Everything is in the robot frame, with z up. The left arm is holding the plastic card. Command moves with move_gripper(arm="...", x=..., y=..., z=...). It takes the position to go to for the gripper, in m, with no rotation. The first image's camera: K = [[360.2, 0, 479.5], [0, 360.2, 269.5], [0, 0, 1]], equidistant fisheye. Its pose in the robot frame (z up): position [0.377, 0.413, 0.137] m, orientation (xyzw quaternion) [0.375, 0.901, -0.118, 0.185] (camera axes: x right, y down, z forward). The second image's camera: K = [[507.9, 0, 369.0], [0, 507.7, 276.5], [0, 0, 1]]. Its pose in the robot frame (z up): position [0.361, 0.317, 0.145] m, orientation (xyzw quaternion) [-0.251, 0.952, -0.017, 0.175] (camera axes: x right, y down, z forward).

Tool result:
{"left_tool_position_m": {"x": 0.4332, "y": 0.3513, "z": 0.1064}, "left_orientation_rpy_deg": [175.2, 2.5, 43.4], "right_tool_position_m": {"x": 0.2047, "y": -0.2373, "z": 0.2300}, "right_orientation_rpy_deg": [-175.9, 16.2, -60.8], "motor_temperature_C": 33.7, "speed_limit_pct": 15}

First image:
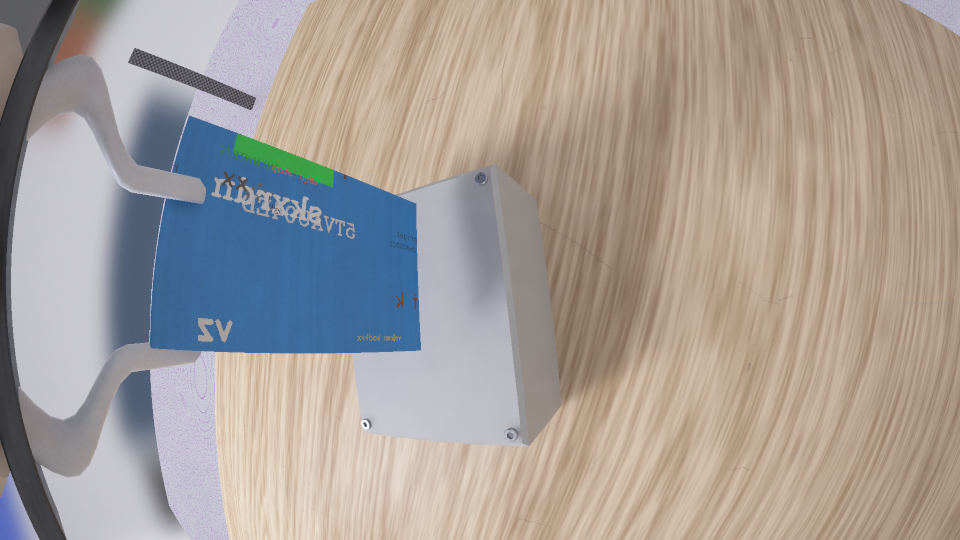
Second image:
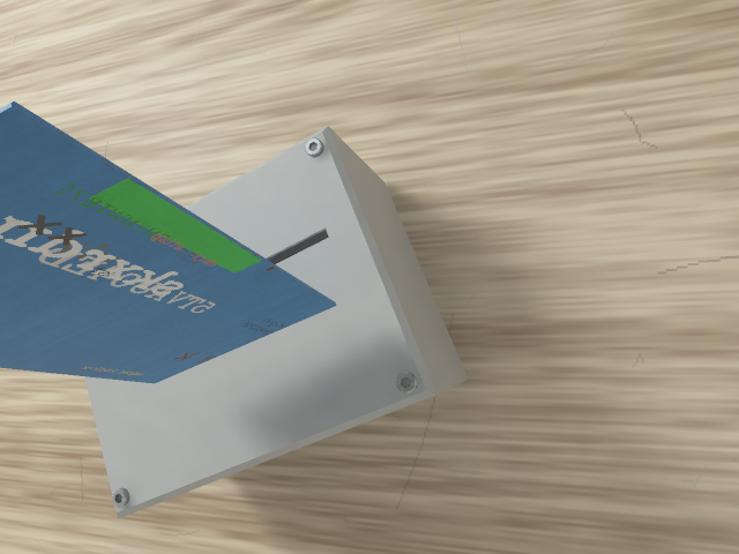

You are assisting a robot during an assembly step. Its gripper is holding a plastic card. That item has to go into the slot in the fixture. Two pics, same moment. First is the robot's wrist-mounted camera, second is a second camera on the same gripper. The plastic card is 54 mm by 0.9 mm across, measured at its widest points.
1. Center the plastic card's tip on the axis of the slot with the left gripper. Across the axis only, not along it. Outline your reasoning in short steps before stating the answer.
Now at {"x": 0.4332, "y": 0.3513, "z": 0.1064}
Move by {"x": 0.0174, "y": -0.0131, "z": 0.0000}
x: 0.4332 + 0.0174 = 0.4506
y: 0.3513 - 0.0131 = 0.3382
z: 0.1064 + 0.0000 = 0.1064
So: move_gripper(arm="left", x=0.4506, y=0.3382, z=0.1064)
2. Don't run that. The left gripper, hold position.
move_gripper(arm="left", x=0.4332, y=0.3513, z=0.1064)
